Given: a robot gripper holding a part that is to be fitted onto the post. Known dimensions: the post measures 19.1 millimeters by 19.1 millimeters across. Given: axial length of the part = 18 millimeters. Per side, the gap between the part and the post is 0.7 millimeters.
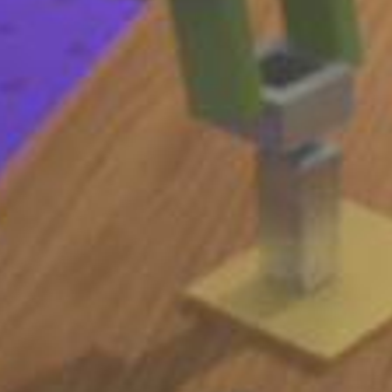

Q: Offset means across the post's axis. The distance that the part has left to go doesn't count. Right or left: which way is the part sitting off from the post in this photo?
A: left
